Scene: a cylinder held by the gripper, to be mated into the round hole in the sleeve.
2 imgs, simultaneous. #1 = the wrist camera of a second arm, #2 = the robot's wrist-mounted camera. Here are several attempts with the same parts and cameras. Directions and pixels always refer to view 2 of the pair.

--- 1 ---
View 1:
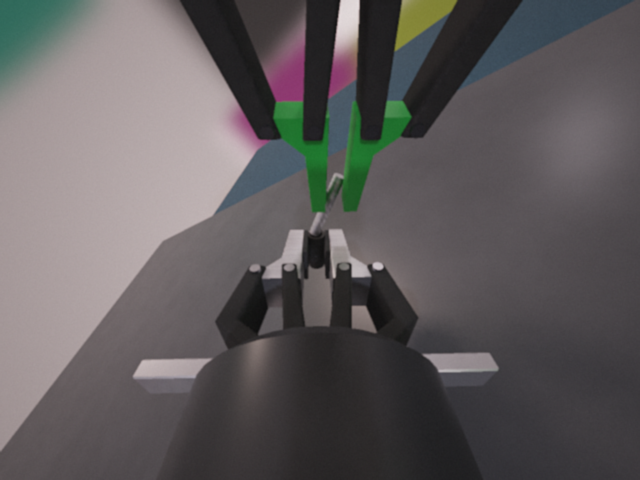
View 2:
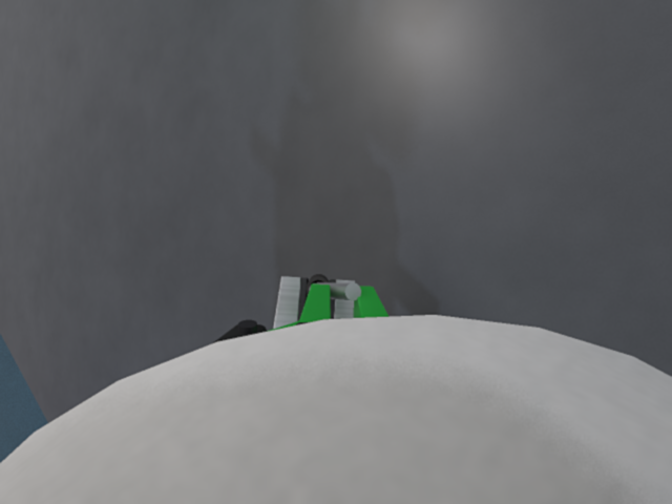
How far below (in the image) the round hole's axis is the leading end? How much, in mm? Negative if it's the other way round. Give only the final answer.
0.6
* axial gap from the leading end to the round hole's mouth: 1.2 mm

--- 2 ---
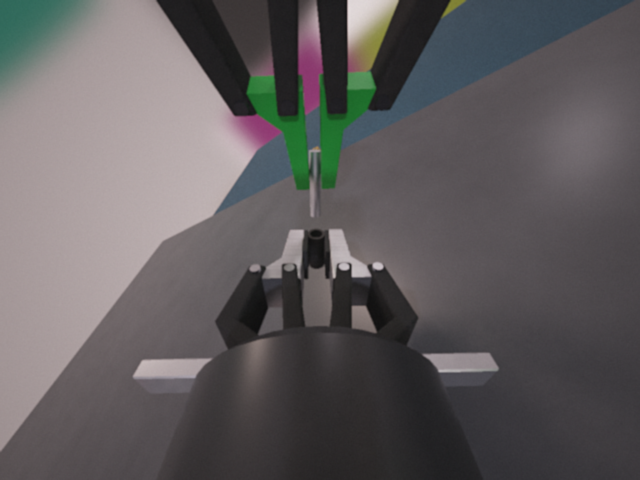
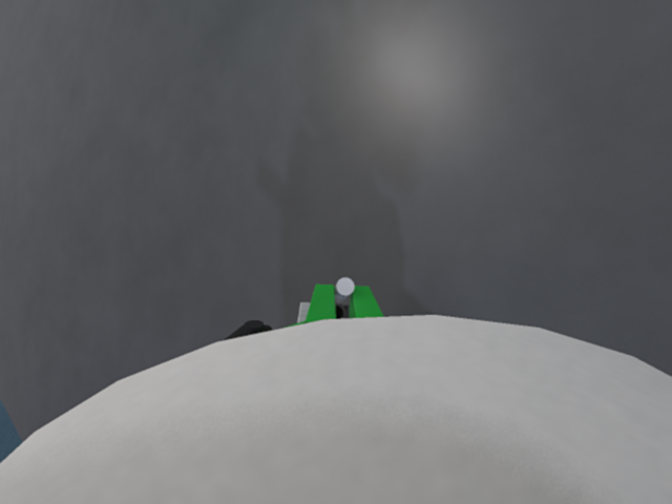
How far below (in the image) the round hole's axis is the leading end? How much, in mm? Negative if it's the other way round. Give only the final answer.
-7.1
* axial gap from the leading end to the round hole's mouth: 7.6 mm

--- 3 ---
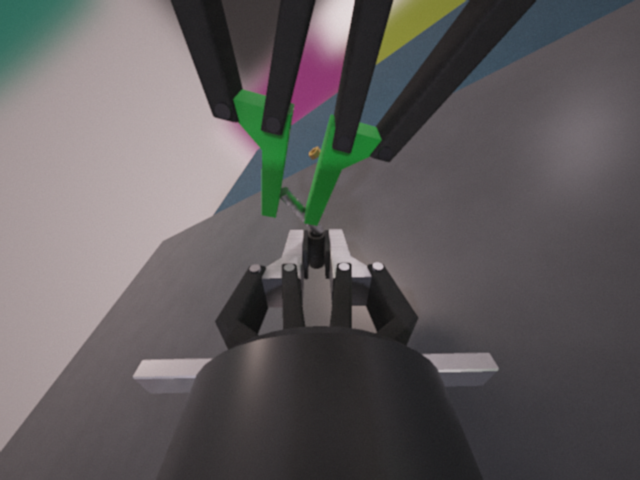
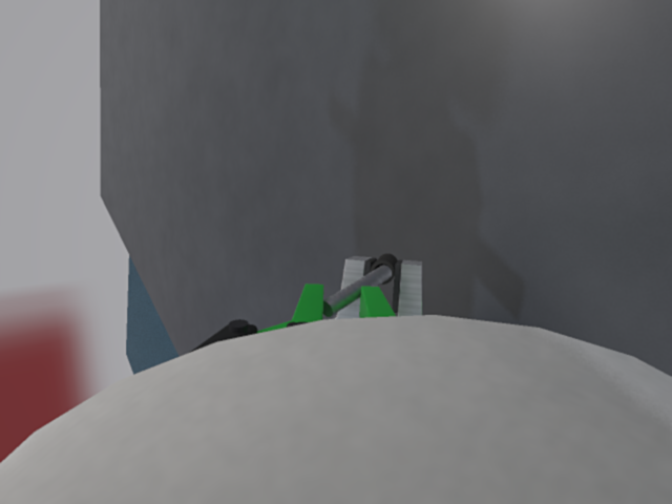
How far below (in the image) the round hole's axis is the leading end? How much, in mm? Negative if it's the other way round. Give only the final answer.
-0.5
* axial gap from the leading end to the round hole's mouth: 1.7 mm

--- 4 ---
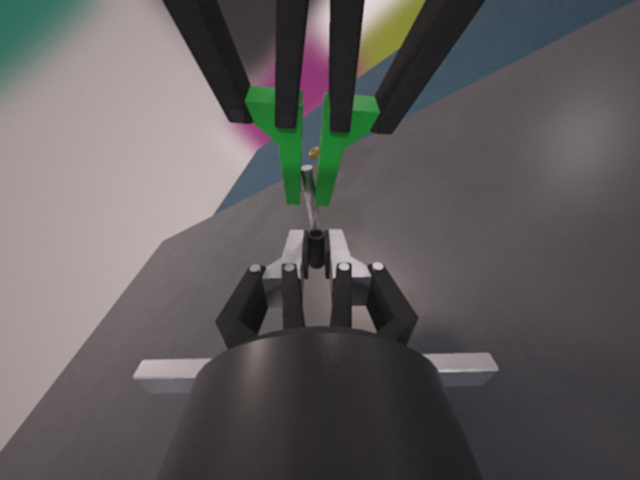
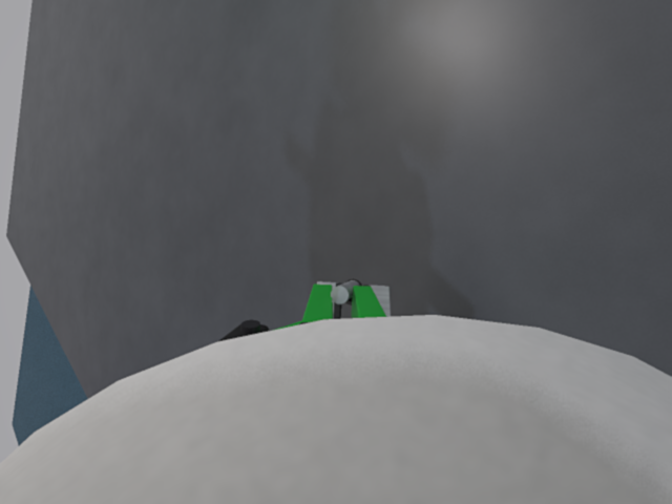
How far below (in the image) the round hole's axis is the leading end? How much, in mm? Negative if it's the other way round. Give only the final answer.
-2.9
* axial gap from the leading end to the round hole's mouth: 2.9 mm

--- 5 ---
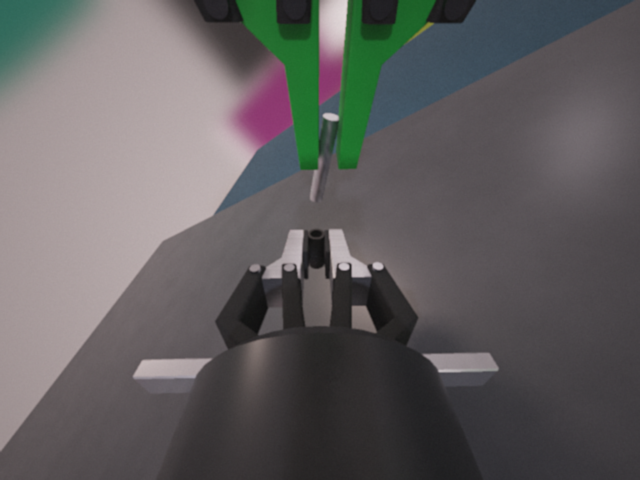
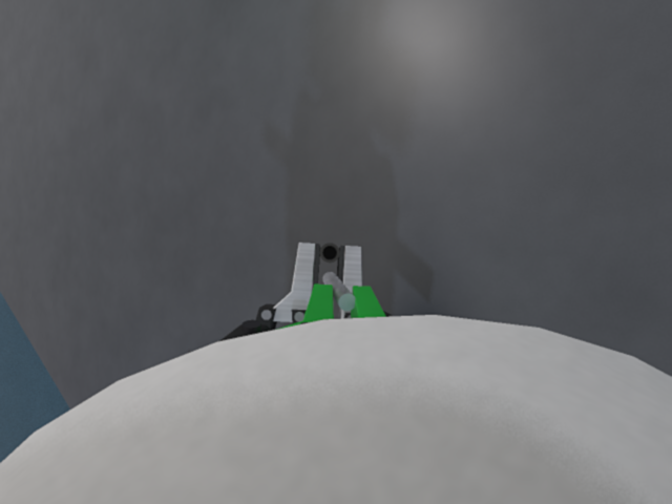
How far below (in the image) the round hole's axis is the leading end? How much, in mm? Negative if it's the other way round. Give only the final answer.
10.6
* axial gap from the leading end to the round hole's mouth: 28.2 mm
